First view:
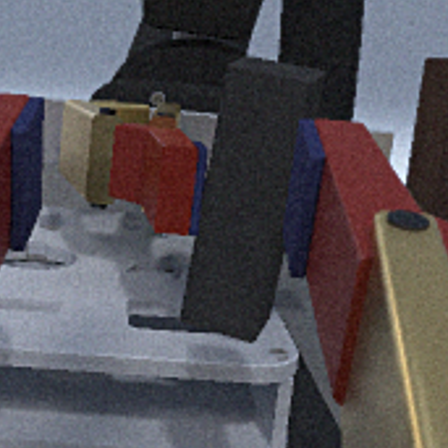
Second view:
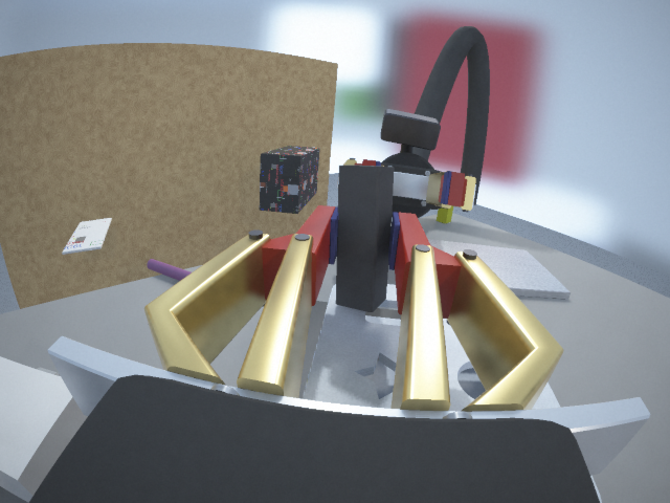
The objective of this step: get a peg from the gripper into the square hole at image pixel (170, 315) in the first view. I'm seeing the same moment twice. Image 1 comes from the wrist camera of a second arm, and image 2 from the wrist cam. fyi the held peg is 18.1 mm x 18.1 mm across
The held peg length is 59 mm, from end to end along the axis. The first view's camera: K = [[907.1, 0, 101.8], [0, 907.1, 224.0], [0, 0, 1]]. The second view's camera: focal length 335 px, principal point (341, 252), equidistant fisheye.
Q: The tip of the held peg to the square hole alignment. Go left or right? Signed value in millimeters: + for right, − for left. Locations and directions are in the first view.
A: -13.0
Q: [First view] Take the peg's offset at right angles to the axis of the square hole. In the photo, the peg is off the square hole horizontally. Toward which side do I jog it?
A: The left side
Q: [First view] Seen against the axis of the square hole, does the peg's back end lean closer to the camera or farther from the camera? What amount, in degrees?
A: closer, 6°
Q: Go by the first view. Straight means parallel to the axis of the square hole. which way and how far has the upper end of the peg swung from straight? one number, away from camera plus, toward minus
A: -6°
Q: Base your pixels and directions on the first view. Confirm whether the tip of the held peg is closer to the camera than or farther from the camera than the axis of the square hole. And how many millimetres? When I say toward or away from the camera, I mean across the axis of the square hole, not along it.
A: closer, 2.0 mm
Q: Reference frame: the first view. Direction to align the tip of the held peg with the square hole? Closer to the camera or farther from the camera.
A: farther
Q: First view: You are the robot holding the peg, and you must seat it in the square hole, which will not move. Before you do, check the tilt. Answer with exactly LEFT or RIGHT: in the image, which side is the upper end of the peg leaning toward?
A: RIGHT
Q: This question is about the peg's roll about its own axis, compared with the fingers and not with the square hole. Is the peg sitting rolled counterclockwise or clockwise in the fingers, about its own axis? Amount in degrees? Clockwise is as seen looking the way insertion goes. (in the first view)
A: clockwise, 22°
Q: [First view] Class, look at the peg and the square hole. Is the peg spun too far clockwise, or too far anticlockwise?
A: clockwise
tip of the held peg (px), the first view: (225, 317)
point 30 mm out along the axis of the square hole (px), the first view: (182, 193)
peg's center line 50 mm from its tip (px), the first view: (268, 111)
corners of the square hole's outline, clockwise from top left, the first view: (126, 298), (209, 304), (218, 334), (128, 327)
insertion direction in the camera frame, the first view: [-0.07, 0.97, 0.25]
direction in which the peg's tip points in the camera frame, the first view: [-0.14, 0.93, 0.35]
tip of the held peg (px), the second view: (361, 301)
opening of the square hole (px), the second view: (388, 311)
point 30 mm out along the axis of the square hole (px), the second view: (399, 249)
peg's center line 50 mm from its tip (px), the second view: (366, 188)
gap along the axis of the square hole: 1.7 mm
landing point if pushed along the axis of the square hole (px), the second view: (361, 304)
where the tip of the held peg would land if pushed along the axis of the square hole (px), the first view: (224, 324)
